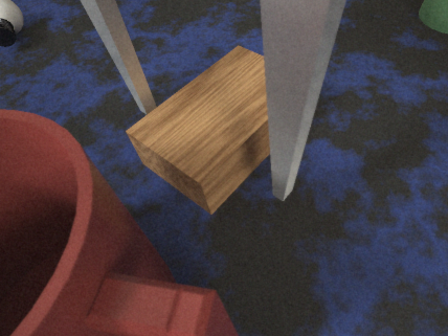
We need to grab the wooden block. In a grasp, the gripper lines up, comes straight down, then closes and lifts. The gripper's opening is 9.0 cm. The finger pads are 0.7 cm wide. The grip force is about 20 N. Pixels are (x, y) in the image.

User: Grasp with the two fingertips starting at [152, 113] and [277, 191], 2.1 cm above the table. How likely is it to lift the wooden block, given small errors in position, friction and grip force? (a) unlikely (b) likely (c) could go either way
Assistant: b
